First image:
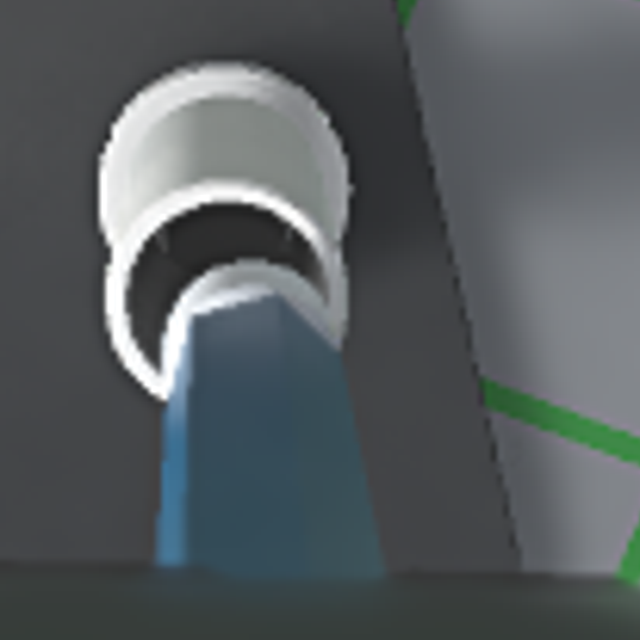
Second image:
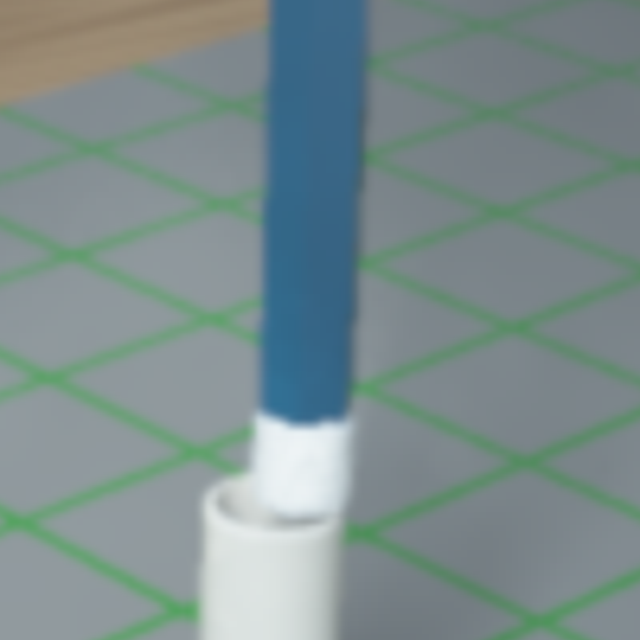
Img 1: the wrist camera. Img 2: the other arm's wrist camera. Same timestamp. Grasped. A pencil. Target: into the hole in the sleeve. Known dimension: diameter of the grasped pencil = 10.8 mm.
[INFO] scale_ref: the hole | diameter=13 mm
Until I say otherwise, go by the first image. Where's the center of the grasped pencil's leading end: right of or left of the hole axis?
Right

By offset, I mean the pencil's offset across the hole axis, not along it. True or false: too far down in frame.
True

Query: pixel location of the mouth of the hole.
[227, 300]

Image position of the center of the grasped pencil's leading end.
[251, 341]

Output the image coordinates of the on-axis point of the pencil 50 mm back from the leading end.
[265, 551]

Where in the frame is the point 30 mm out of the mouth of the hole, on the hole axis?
[230, 405]

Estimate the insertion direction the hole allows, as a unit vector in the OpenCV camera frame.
[0.01, -0.20, 0.98]

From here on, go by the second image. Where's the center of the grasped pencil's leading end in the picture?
[302, 501]

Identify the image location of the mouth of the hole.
[274, 502]

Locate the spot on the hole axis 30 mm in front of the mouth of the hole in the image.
[283, 232]

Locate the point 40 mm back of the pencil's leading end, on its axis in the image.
[316, 132]

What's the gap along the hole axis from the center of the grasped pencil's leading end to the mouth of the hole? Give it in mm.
0.1 mm

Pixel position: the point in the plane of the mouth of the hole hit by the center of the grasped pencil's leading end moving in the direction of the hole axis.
[302, 502]

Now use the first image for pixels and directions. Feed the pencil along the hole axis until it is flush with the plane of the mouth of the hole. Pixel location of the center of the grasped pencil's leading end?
[251, 341]

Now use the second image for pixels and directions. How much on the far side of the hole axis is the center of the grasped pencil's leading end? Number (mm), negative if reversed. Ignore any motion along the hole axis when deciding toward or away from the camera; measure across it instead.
0.3

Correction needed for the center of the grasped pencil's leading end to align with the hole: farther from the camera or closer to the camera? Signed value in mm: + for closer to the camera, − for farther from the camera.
0.3
